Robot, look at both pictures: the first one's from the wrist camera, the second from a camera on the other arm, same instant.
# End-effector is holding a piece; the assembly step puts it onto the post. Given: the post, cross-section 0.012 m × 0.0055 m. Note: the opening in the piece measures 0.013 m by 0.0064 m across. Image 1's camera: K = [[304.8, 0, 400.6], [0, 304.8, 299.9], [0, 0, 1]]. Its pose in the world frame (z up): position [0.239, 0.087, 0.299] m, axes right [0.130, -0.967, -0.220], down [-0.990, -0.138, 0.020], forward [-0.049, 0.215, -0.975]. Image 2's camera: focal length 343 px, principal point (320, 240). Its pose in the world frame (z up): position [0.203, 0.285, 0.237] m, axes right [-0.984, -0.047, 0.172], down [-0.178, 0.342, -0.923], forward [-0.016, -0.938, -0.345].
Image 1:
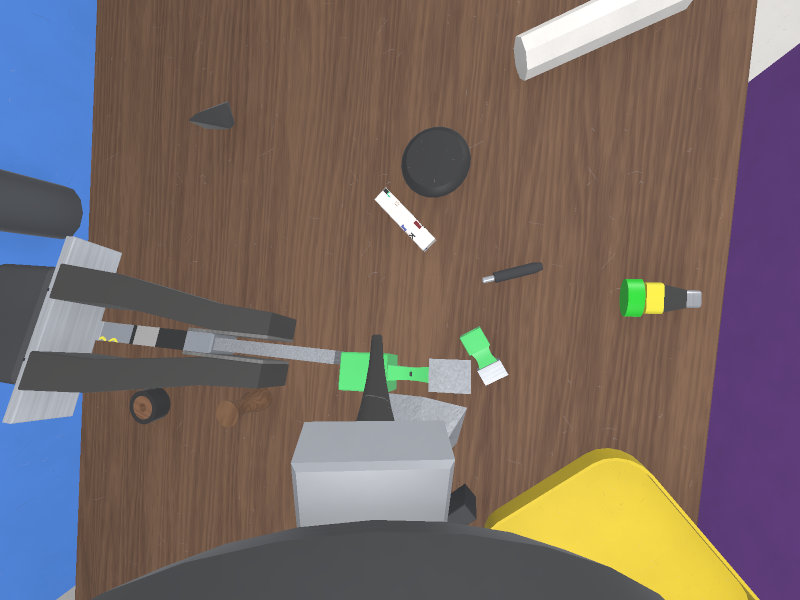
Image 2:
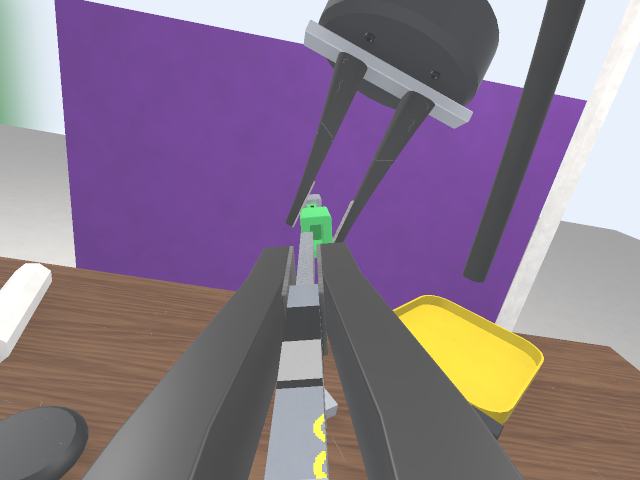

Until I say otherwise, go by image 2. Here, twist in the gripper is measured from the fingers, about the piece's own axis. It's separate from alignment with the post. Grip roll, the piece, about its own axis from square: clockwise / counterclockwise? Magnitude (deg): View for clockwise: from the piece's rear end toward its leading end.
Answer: clockwise, 30 deg
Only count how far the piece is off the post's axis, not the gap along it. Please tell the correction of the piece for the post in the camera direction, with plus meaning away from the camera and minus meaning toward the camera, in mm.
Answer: +1 mm
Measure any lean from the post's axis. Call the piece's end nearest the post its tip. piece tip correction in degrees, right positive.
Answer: -4
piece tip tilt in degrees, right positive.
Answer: 4
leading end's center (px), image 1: (348, 370)
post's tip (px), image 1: (339, 357)
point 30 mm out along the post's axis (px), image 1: (409, 365)
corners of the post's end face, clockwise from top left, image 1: (335, 350), (345, 351), (343, 364), (333, 364)
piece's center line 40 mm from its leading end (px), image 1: (446, 374)
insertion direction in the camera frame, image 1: [-0.98, -0.07, 0.19]
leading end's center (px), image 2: (317, 237)
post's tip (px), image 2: (307, 244)
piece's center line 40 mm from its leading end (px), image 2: (311, 216)
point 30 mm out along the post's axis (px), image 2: (308, 225)
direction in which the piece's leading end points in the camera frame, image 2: [0.09, 0.32, -0.94]
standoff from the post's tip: 5 mm
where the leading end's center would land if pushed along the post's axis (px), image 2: (317, 241)
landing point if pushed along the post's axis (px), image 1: (337, 368)
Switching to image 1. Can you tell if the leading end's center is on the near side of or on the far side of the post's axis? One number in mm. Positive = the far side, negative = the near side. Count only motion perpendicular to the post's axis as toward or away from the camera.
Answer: -1
